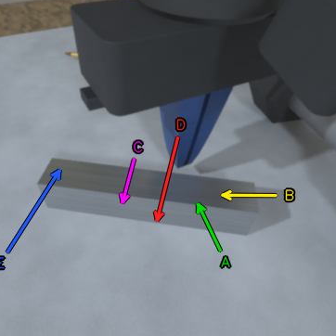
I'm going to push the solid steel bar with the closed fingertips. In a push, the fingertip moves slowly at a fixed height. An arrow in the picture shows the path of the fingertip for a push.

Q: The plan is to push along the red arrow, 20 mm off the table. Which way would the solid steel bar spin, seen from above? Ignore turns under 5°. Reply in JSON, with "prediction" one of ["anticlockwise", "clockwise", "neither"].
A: {"prediction": "clockwise"}
